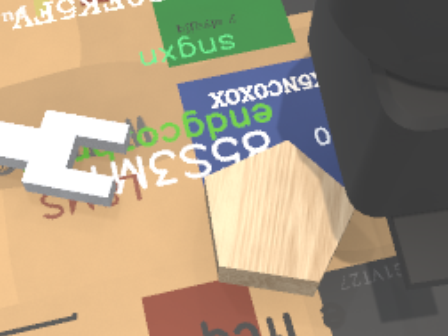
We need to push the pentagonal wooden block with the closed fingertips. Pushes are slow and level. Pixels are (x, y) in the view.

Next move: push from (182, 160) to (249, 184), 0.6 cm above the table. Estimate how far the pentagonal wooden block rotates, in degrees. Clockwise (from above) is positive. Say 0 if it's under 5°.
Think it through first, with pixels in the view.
In the view, it goes mostly right.
The center of mass is at (276, 220).
The push's line passes above the center of mass.
Pushing right, above the center of mass, turns it clockwise.
Answer: 15
